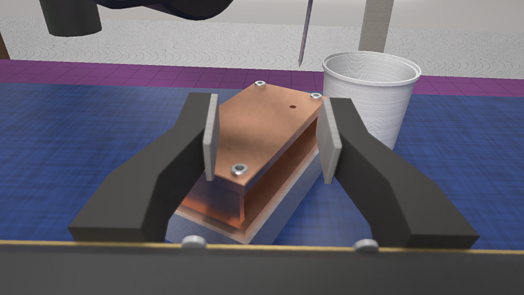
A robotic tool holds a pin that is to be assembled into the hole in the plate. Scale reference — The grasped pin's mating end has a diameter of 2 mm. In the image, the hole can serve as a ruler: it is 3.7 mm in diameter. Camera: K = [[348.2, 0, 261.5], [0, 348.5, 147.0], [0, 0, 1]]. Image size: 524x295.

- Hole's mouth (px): [292, 106]
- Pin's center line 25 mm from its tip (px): [308, 14]
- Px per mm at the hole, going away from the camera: 0.8
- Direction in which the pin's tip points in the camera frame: [-0.11, 0.83, 0.55]
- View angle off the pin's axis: 70°
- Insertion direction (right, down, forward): [-0.02, 0.85, 0.53]
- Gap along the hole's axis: 19.2 mm
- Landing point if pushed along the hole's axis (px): [296, 103]

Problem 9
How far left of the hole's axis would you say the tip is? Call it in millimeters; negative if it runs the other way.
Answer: -1.8

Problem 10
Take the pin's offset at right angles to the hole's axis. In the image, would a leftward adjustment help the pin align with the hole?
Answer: Yes

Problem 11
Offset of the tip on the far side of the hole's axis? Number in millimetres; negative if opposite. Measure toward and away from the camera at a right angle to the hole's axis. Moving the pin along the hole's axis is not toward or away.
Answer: +4.8

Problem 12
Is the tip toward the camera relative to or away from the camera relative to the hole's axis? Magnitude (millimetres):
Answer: Away, 4.8 mm
